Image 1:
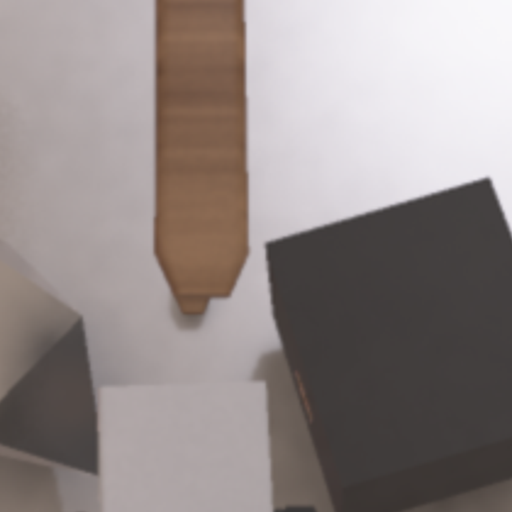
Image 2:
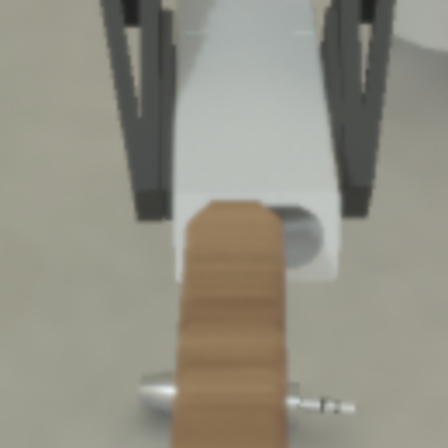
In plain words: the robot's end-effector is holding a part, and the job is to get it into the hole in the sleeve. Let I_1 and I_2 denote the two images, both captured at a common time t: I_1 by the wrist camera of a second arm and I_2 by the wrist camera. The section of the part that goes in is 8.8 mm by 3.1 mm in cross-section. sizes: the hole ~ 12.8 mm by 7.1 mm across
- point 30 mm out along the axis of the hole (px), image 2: x=267, y=419
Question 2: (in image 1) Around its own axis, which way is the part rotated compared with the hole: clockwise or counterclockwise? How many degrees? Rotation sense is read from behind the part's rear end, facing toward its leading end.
0°
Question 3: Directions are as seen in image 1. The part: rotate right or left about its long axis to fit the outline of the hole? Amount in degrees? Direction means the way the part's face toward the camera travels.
0°
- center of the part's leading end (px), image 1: x=202, y=296
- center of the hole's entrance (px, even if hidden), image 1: x=181, y=396
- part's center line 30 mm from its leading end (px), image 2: x=230, y=391
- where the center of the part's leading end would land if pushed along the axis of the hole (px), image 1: x=205, y=376
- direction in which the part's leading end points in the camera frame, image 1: [0.00, 0.96, -0.28]
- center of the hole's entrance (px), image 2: x=256, y=237
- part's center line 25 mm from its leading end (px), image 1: x=200, y=45
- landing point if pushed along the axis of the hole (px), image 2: x=233, y=168
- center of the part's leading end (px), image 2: x=235, y=208
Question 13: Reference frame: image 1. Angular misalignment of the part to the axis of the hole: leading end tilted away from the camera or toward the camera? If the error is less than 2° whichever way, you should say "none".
none
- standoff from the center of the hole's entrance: 0.76 cm
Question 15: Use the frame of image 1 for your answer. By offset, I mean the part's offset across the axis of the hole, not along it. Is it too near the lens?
Yes
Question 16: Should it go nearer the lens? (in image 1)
No
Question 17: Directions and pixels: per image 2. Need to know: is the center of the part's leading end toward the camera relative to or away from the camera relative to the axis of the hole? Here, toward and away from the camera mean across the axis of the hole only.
toward
